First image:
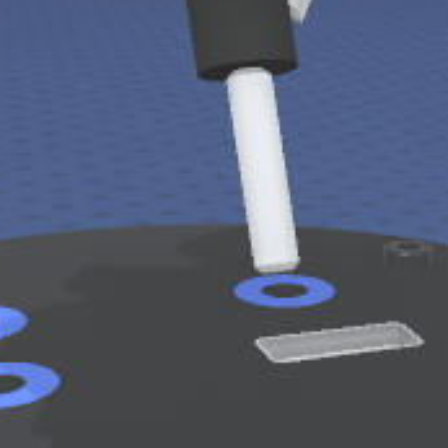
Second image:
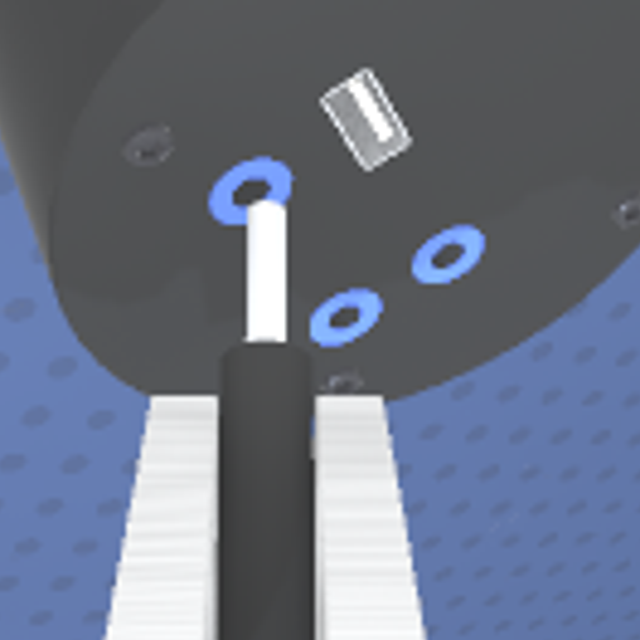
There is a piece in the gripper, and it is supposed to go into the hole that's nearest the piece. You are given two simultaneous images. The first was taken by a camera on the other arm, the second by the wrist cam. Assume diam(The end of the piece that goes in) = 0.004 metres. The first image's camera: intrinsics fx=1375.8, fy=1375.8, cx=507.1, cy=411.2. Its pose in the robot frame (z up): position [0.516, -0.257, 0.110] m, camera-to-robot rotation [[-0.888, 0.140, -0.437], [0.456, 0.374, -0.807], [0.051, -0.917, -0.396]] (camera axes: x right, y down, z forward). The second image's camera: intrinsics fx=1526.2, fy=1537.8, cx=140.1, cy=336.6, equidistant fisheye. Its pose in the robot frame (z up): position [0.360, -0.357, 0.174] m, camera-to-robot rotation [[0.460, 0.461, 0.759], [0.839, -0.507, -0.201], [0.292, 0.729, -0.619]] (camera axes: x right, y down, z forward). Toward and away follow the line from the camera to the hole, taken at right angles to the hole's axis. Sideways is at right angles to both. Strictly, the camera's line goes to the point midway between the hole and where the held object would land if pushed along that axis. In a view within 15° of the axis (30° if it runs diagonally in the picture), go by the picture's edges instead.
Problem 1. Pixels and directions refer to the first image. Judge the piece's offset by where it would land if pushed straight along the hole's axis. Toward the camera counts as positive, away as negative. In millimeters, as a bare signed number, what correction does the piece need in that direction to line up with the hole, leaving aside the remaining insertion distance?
-0.8
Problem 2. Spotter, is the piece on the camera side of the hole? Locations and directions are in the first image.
Yes
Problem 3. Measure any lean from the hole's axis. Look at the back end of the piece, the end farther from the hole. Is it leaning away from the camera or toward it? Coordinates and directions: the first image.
Away
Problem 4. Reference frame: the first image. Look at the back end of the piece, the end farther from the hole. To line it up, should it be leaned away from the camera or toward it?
Toward it
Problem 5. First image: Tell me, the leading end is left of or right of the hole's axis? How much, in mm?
0.6 mm left
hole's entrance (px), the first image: x=284, y=290
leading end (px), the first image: x=278, y=271
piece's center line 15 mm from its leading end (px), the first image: x=253, y=104
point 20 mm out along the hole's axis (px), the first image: x=281, y=68
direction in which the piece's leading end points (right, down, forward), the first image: [0.14, 0.99, 0.07]
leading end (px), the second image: x=266, y=207
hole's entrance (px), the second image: x=251, y=192
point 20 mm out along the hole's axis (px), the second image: x=321, y=334
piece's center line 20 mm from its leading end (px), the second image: x=266, y=381
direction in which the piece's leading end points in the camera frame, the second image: [0.04, -0.87, 0.49]
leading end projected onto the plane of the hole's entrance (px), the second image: x=259, y=193
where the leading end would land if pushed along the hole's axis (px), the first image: x=278, y=293
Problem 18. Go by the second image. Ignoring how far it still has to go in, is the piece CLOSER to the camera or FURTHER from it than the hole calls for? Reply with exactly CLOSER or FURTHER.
FURTHER
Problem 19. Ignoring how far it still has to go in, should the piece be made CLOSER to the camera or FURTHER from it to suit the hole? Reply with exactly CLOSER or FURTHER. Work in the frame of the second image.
CLOSER
